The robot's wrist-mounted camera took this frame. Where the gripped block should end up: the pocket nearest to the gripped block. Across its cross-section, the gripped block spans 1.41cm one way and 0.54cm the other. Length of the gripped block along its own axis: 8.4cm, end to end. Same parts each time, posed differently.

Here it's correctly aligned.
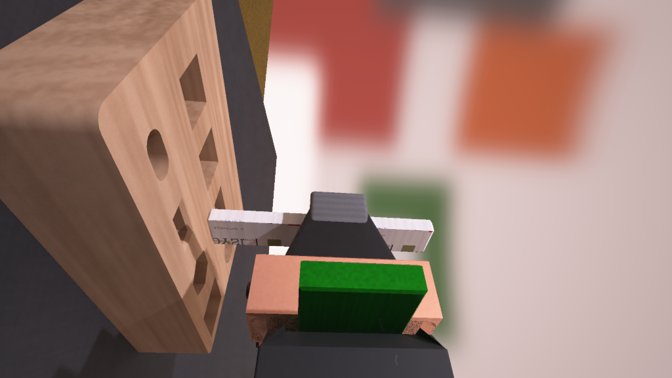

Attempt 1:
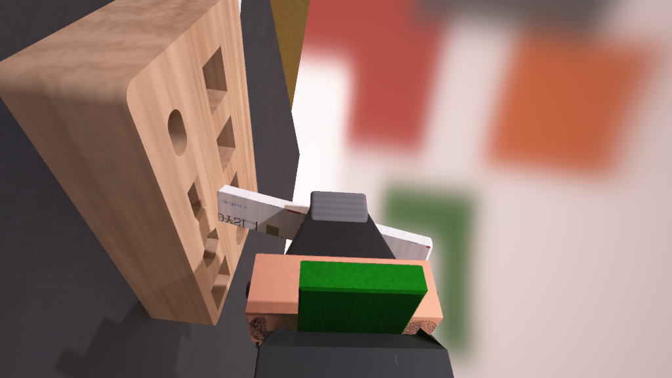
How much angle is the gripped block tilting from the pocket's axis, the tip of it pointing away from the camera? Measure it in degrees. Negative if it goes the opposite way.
6.4
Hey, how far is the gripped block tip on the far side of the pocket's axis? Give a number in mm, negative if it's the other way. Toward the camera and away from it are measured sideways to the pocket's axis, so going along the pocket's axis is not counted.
-2.9
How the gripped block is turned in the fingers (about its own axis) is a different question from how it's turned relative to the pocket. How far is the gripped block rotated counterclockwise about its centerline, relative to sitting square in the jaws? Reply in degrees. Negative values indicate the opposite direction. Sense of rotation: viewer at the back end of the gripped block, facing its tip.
-15.0
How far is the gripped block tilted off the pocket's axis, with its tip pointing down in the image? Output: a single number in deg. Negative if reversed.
-7.3
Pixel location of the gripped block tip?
(219, 202)
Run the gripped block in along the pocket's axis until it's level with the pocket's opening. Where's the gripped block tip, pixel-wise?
(194, 199)

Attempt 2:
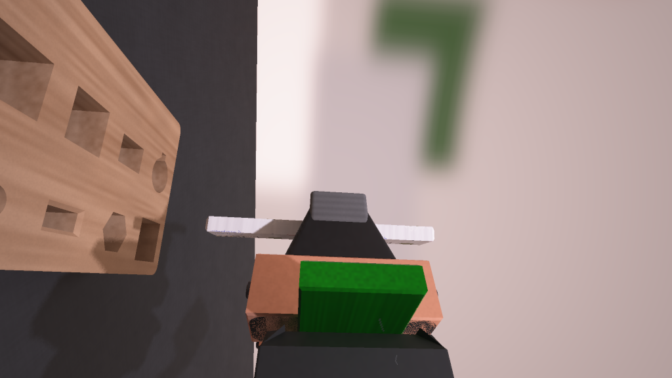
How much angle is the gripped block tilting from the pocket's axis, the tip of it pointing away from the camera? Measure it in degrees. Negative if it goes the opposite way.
-0.3
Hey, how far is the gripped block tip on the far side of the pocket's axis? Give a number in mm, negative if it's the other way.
-0.3
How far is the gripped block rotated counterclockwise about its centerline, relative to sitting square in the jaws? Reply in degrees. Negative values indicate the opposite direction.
29.5
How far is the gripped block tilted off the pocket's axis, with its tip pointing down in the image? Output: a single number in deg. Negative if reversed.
0.0
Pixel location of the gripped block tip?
(210, 226)
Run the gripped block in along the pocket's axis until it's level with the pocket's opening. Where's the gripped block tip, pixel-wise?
(64, 219)

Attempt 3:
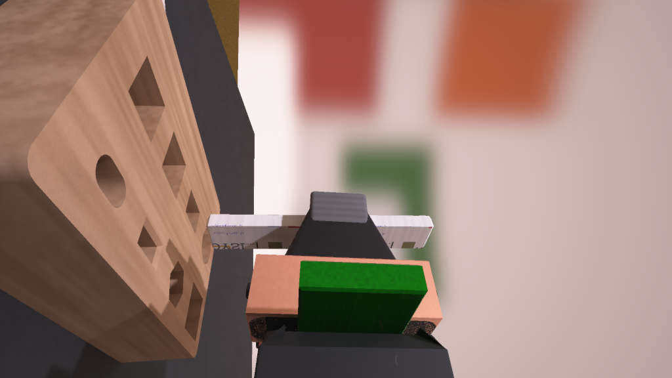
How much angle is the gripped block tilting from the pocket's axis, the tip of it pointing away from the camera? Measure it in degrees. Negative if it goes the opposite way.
0.8
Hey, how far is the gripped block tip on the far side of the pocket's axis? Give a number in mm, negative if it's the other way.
2.6
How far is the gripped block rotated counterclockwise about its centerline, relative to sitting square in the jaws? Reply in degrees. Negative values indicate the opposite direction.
0.0
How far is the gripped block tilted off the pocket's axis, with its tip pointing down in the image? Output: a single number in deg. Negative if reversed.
-1.3
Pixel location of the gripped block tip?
(209, 232)
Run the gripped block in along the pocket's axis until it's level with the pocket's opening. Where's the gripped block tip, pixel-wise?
(154, 233)

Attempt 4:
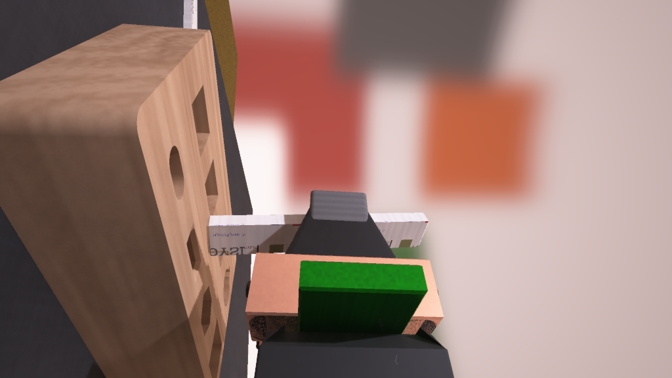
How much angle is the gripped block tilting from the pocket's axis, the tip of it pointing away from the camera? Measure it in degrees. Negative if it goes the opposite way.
-6.1
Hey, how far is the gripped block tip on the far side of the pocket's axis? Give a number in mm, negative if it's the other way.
-3.6
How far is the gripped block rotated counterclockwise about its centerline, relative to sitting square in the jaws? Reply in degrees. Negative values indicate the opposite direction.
-9.8
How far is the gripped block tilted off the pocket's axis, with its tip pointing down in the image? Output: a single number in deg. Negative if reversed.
0.4
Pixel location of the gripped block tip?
(207, 236)
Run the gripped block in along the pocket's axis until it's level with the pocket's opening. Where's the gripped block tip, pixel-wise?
(192, 236)

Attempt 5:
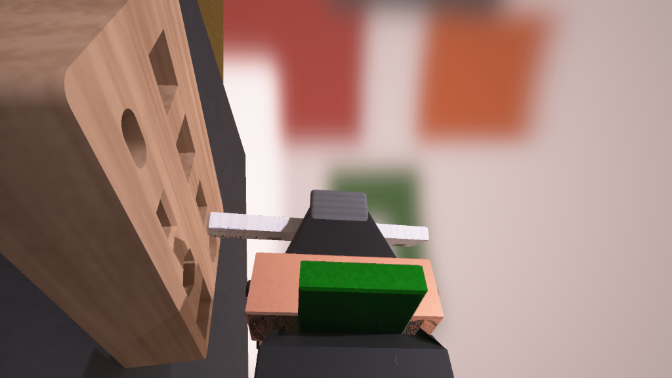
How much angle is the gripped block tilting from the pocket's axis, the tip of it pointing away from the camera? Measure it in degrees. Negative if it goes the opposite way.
-7.9
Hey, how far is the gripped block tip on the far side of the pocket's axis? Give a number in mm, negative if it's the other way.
1.0
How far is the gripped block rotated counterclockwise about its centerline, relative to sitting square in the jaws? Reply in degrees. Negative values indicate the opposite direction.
24.4
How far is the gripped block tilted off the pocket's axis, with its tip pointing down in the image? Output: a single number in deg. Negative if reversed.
-6.8
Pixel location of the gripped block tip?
(207, 224)
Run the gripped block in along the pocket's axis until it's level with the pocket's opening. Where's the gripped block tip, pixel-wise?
(168, 226)

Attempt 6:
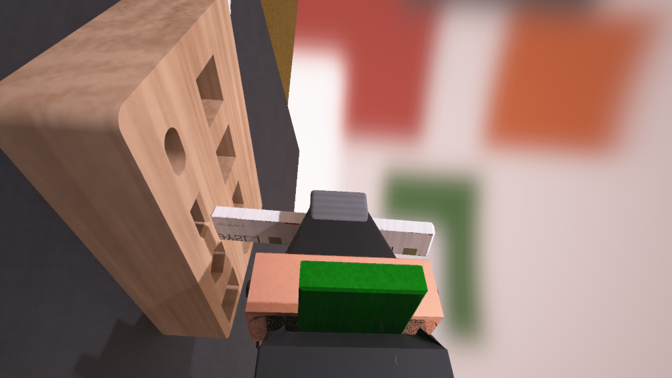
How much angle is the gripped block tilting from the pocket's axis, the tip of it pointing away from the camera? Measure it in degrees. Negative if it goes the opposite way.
4.2
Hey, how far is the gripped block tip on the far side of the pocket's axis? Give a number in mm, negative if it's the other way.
-0.3
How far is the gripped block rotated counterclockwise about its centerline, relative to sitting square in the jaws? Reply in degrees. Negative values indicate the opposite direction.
0.3
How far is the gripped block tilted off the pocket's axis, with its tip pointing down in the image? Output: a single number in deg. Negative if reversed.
-0.9
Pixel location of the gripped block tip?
(215, 222)
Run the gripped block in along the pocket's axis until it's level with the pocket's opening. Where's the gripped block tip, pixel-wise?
(200, 221)

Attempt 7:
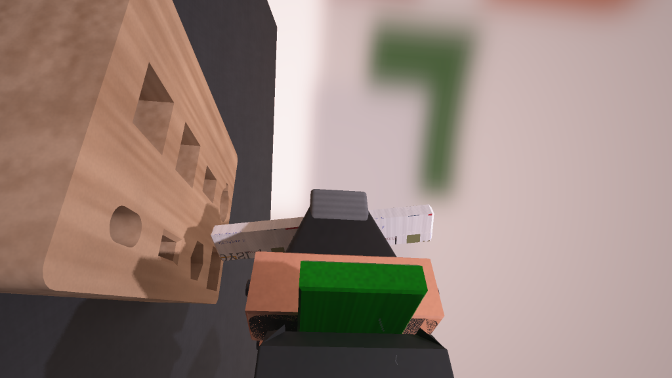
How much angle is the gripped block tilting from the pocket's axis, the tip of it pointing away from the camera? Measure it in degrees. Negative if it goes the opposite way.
8.1
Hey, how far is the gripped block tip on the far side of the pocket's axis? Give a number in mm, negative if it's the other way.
3.2
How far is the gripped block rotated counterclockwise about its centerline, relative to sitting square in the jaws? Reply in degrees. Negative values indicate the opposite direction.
-9.2
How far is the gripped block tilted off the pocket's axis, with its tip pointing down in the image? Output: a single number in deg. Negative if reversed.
7.7
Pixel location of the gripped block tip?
(216, 243)
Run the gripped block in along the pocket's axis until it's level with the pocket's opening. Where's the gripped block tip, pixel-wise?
(175, 242)
